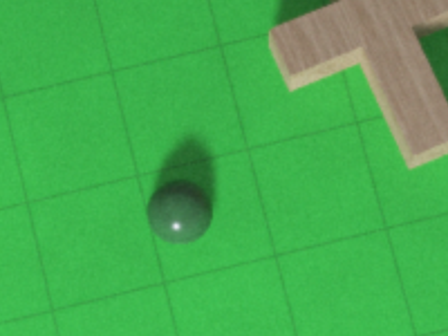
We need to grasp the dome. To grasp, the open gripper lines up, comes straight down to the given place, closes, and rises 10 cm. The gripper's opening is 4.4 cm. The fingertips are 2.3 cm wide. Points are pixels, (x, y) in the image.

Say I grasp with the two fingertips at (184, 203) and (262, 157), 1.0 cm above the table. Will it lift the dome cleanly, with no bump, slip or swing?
No
